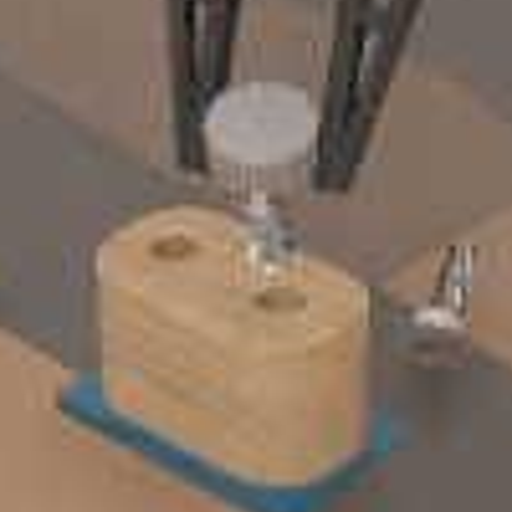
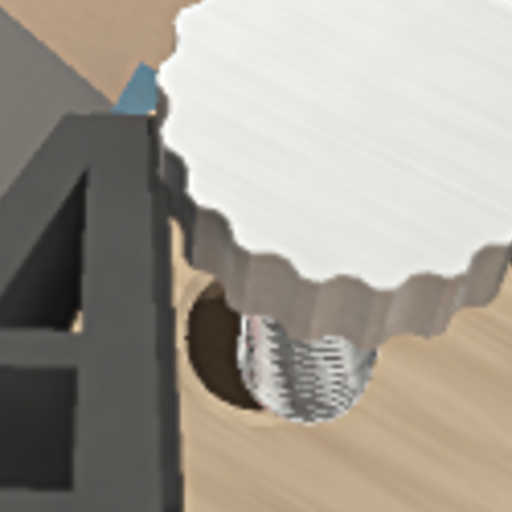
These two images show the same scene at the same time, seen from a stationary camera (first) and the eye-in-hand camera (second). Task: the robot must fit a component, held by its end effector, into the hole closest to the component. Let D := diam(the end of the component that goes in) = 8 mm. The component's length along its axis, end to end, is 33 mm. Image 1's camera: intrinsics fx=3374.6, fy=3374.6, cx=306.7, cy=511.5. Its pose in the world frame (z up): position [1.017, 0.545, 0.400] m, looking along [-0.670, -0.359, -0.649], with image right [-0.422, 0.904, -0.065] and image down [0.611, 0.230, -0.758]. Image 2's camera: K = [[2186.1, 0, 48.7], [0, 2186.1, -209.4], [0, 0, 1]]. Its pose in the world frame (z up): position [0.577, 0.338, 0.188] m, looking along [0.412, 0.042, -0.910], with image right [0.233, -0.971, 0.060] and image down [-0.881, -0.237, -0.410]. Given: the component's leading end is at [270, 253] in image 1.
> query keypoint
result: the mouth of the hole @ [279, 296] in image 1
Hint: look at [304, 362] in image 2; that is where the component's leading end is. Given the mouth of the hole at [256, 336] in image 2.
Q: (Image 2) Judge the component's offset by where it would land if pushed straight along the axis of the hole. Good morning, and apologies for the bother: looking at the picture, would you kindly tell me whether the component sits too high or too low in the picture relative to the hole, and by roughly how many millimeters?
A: Too low, by 2.1 mm
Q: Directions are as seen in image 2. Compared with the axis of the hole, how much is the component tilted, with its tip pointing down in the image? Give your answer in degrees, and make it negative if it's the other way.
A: 17
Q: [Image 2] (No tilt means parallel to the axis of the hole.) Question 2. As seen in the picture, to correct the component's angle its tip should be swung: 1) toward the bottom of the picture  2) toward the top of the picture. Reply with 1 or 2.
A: 2
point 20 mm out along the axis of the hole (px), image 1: [279, 196]
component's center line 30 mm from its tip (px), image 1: [262, 134]
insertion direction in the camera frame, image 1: [-0.01, 0.81, 0.59]
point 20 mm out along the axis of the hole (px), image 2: [292, 303]
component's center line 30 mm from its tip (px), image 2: [355, 124]
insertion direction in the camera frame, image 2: [-0.01, 0.33, 0.95]
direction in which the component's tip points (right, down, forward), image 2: [0.01, 0.59, 0.80]
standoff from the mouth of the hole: 7.0 mm
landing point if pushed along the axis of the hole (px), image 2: [291, 371]
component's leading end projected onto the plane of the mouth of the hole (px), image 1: [270, 288]
